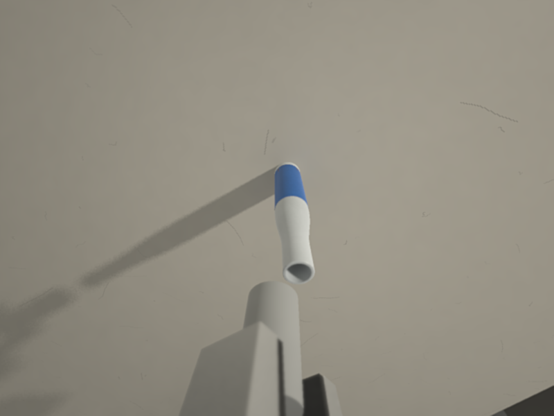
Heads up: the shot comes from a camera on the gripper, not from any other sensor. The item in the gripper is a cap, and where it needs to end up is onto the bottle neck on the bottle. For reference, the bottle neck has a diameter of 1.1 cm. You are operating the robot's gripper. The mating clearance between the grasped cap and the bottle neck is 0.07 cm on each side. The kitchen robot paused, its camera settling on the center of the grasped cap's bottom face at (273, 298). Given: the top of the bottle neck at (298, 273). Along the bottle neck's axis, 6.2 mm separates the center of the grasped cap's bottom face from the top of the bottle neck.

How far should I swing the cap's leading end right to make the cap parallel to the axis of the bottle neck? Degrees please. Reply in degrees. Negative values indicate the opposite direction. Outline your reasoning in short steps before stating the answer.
Leading end at (273, 298)
10 mm back along its center line: (271, 325)
If it were straight, that would be at (272, 325)
The difference has a component of 1.4 px left
At about 3.36 px/mm, that's 1.4 / 3.36 = 0.4 mm
Its rear end leans asin(0.4 / 10) = 2° that way, so its leading end points right
=> -2
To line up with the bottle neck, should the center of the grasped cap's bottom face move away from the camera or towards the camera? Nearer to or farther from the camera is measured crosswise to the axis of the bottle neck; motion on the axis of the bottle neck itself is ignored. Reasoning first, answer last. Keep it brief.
Leading end at (273, 298), bottle neck at (298, 273)
Gap along the axis ≈ 6.2 mm
Pushed straight on, it lands at (273, 284)
Its miss has a component of 9.7 px away from the camera
Scale that way ≈ 2.09 px/mm
Offset = 9.7 / 2.09 = 4.6 mm
=> Towards
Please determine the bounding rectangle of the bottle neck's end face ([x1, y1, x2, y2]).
[282, 261, 314, 284]
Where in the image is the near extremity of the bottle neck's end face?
(298, 261)
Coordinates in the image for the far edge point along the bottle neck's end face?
(298, 284)
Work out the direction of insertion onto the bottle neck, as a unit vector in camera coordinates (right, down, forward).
[-0.01, -0.50, 0.87]
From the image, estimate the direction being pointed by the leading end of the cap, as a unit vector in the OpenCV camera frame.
[0.03, -0.49, 0.87]
